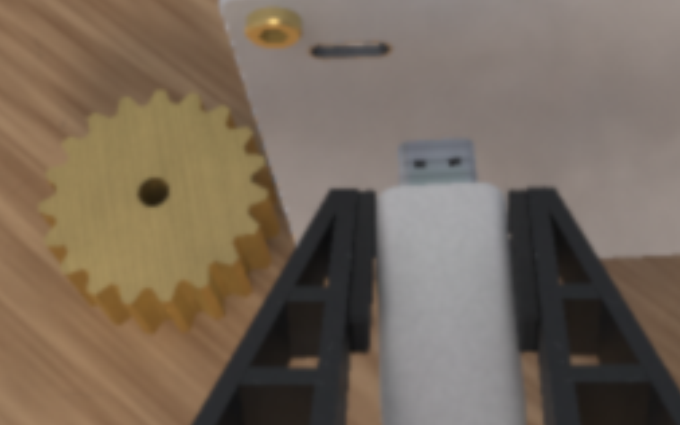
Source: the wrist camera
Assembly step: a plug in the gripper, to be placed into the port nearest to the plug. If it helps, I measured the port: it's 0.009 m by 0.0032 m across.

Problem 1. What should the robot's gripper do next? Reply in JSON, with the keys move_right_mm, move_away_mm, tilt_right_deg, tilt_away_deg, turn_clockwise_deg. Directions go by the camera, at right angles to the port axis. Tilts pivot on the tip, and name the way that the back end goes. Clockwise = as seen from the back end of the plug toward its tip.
{"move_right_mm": -9.2, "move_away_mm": -0.6, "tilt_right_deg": 0, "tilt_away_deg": 13, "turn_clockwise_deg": -1}
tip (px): (435, 145)
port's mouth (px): (350, 50)
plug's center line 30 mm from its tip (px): (452, 404)
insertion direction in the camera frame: [-0.04, -0.85, 0.52]
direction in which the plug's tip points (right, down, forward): [-0.05, -0.72, 0.69]
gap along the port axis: 11.8 mm
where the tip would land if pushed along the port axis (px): (431, 50)
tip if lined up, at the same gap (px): (351, 145)
